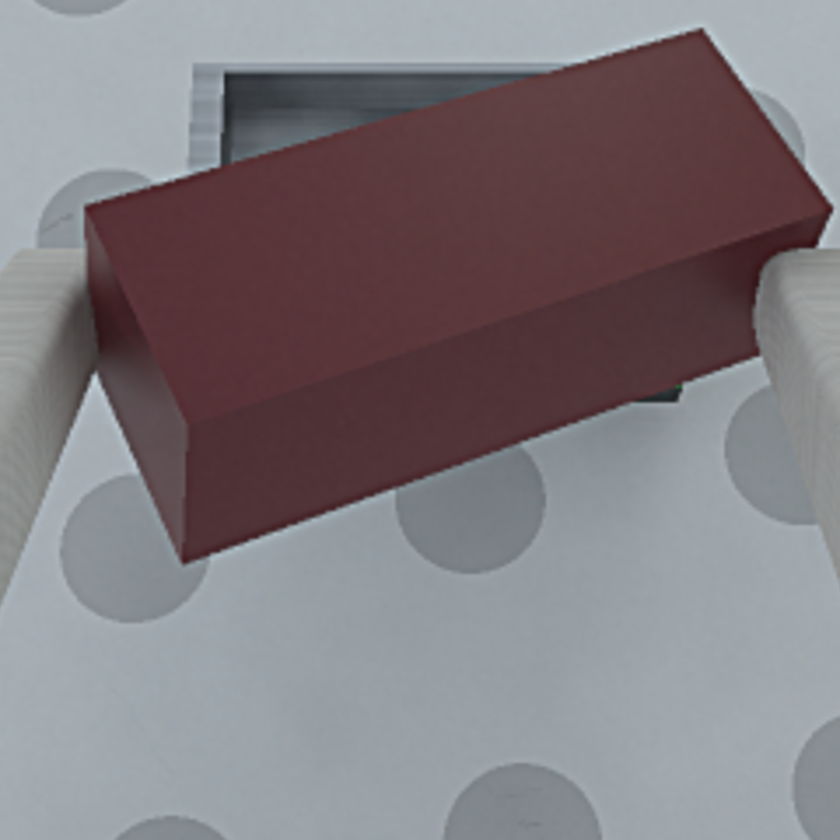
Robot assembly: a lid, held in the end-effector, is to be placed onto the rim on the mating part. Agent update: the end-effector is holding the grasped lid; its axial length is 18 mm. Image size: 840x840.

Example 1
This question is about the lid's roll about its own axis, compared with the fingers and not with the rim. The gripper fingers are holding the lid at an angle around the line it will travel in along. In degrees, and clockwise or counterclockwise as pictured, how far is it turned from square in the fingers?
26 degrees, counterclockwise

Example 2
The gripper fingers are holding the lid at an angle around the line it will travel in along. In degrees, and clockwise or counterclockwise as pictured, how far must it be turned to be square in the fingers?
26 degrees, clockwise

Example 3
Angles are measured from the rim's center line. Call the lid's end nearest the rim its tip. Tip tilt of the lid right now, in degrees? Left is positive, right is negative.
+8°

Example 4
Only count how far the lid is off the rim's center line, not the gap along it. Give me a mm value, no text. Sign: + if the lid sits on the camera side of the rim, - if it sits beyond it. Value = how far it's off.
22.2

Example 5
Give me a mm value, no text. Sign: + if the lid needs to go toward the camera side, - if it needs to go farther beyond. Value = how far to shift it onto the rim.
-22.2

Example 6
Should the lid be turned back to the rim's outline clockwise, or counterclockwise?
clockwise

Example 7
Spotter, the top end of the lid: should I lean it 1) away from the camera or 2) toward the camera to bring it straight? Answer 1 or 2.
2

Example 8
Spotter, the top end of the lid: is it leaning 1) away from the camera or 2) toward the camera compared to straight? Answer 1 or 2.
1

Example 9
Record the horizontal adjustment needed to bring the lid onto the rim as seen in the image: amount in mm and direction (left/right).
1.7 mm right

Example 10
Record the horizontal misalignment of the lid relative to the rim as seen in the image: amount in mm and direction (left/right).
1.7 mm left
